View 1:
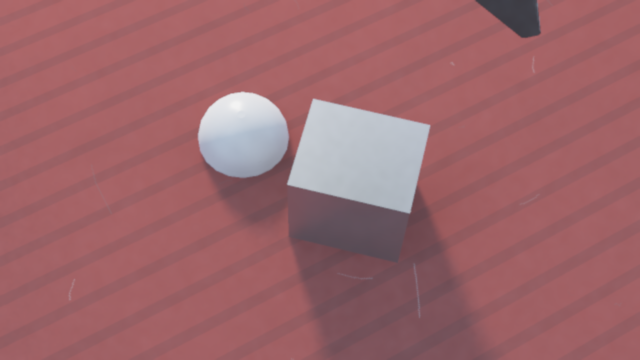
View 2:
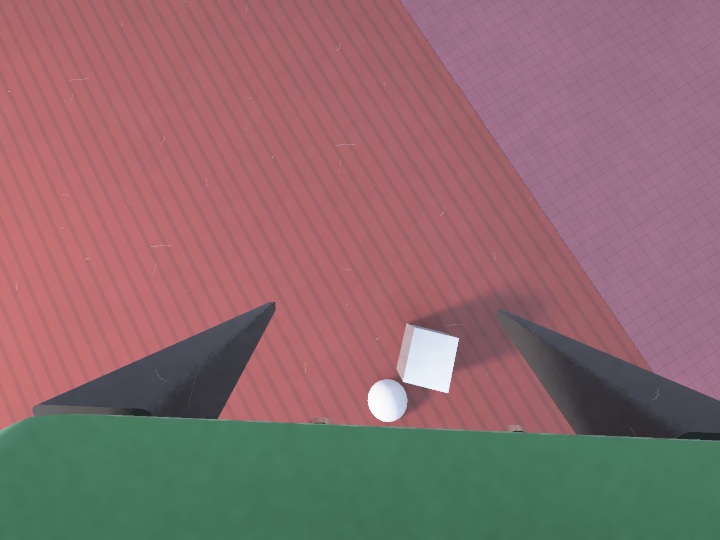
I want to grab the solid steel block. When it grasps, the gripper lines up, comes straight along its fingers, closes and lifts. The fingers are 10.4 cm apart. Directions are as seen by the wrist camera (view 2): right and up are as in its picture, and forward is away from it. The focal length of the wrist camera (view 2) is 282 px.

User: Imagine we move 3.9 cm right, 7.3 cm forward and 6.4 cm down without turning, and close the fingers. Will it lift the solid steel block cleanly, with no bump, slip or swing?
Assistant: No

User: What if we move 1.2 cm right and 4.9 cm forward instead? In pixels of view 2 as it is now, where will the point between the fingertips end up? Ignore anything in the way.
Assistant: (396, 298)

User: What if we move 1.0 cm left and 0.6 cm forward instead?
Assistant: (364, 307)

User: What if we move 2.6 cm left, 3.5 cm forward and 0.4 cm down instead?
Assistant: (336, 308)

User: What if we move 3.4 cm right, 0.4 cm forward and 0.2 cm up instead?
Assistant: (453, 305)
